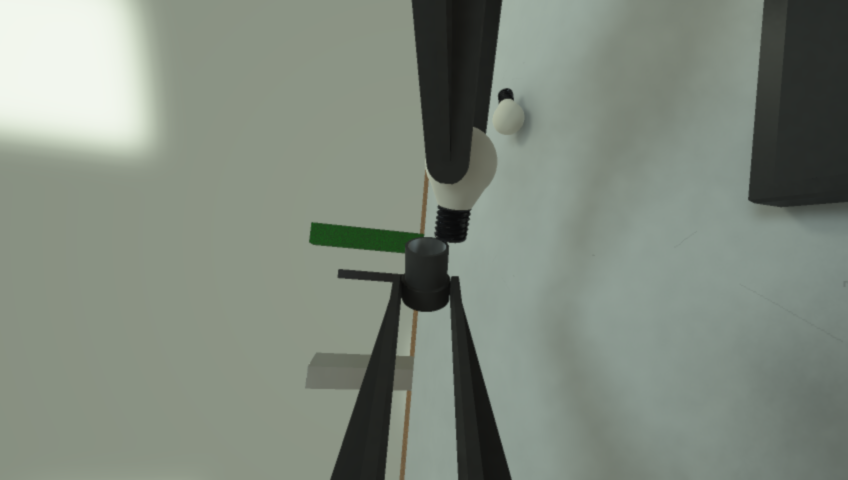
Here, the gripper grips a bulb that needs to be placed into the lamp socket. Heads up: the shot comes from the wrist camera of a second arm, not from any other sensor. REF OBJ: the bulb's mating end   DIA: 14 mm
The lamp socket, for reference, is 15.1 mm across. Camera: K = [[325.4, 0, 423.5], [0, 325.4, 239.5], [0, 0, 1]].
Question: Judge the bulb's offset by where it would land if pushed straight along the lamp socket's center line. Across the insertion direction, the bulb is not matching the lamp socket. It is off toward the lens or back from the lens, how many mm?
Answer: Back from the lens, 7.5 mm.
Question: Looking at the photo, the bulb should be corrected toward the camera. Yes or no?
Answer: Yes
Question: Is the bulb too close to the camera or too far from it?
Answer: Too far
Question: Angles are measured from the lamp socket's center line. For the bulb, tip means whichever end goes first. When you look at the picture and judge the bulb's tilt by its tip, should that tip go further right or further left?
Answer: The tip should go further right.
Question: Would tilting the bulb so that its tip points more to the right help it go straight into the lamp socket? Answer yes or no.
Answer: yes
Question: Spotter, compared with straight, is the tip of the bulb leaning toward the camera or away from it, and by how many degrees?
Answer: Toward the camera, 3°
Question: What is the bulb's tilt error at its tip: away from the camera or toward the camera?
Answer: The tip is off by 3° toward the camera.
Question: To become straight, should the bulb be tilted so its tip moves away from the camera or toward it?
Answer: It should be tilted so its tip moves away from the camera.
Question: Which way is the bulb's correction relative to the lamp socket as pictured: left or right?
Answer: Left
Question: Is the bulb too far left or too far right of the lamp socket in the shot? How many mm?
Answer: Right, 9.2 mm
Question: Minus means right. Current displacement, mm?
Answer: -9.2 mm
